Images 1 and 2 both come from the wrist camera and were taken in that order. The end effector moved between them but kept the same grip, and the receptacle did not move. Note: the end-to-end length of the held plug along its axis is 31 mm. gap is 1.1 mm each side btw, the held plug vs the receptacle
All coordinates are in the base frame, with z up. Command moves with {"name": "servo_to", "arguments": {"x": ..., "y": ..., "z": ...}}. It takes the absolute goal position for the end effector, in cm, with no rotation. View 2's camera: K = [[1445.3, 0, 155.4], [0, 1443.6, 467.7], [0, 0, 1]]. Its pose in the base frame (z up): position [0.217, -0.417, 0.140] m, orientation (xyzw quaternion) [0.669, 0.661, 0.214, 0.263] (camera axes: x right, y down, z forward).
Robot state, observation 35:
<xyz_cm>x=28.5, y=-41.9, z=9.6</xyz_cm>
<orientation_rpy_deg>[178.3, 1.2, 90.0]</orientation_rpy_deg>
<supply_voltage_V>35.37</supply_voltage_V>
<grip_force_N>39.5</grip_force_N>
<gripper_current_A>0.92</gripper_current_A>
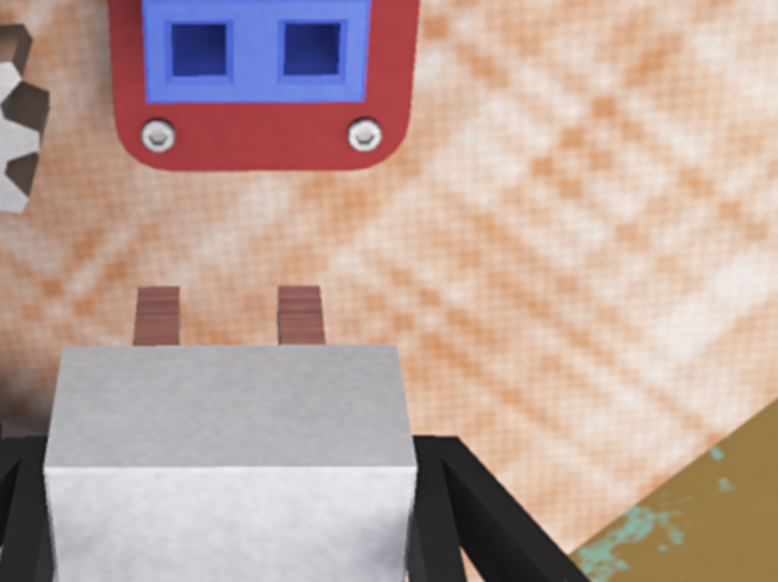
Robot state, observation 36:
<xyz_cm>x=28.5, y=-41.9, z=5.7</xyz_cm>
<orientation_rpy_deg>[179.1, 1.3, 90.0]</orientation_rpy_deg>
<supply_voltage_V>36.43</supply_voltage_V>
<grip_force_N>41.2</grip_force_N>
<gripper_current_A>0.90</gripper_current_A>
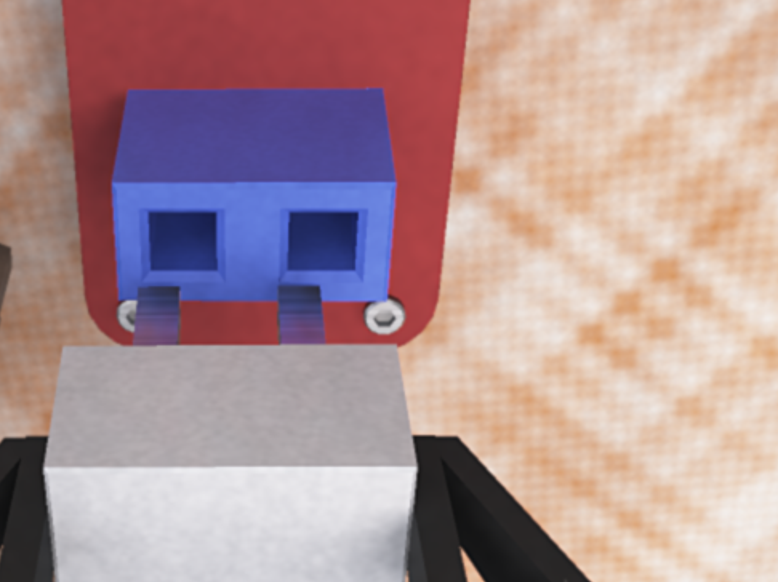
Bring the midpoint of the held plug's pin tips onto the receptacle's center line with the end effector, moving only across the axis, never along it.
{"name": "servo_to", "arguments": {"x": 28.1, "y": -41.7, "z": 5.7}}
